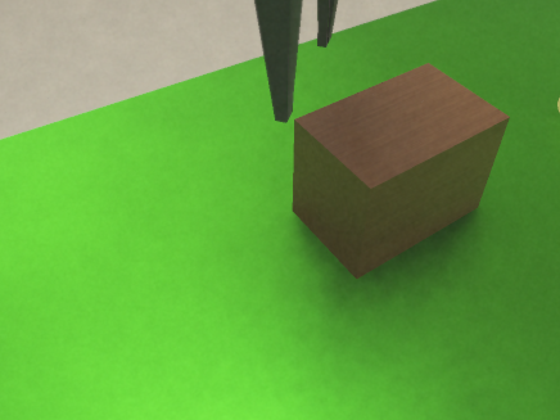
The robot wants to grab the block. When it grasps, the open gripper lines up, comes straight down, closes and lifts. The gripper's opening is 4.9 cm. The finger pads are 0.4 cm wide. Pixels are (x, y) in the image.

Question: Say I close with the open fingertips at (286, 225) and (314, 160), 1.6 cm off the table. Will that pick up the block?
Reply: No
